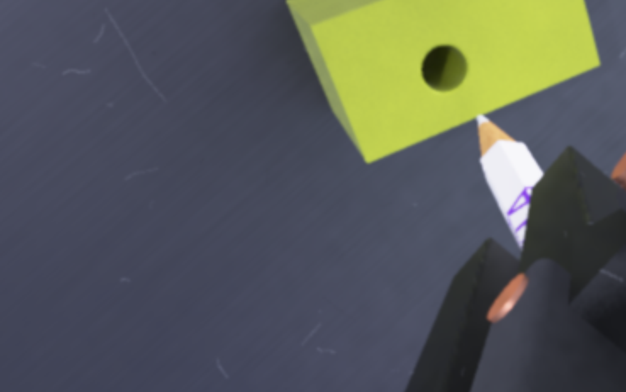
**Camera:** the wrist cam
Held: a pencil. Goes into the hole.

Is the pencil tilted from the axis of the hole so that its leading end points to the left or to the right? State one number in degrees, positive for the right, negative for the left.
6

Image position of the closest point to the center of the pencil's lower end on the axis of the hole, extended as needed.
(488, 98)

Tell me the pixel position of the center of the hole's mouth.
(445, 69)

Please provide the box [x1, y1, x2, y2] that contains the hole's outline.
[421, 45, 468, 92]

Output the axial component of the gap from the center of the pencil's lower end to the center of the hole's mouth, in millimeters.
34

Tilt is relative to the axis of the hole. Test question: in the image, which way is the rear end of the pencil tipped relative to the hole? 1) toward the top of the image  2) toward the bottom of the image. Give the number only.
2

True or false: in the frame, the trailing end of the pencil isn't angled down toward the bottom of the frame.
False

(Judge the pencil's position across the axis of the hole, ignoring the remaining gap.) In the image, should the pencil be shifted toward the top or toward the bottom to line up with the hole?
Toward the top

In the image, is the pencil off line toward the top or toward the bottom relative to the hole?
Toward the bottom
